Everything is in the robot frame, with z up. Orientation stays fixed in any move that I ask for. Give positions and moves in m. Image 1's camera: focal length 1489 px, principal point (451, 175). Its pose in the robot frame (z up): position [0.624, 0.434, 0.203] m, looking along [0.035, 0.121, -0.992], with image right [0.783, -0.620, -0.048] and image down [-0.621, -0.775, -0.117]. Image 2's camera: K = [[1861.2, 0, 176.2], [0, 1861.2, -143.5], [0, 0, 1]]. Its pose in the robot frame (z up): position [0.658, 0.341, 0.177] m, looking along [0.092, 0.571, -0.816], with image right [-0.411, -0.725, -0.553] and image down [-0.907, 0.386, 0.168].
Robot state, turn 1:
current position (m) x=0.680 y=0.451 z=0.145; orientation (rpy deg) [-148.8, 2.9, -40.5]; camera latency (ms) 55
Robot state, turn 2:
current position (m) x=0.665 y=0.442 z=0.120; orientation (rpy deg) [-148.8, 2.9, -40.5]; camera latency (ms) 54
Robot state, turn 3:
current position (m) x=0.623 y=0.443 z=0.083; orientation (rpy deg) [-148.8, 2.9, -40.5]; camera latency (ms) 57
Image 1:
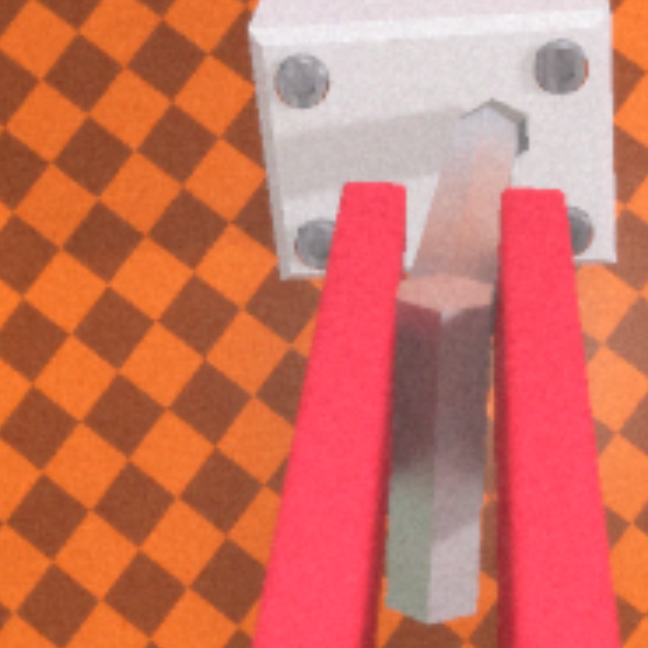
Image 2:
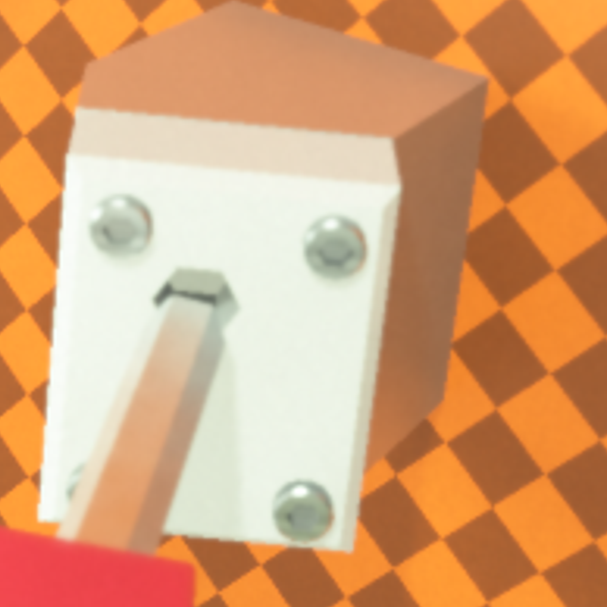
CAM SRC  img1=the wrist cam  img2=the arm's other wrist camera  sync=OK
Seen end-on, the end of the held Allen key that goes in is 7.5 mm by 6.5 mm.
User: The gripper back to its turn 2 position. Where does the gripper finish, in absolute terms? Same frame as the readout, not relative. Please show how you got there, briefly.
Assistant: Now at x=0.623 y=0.443 z=0.083
Move by x=0.042 y=-0.001 z=0.037
x: 0.623 + 0.042 = 0.665
y: 0.443 - 0.001 = 0.442
z: 0.083 + 0.037 = 0.120
Answer: x=0.665 y=0.442 z=0.120
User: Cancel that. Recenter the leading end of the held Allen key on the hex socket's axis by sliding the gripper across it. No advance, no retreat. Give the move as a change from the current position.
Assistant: x=0.000 y=-0.001 z=0.000
